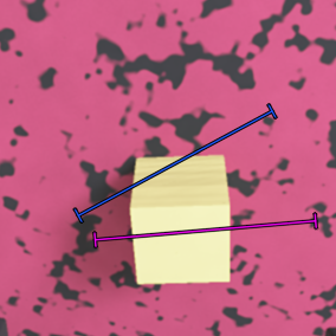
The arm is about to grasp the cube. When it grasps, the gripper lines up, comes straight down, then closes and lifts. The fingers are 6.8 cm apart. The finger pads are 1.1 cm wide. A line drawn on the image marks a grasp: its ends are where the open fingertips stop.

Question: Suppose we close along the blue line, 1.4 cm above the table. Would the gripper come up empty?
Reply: Yes
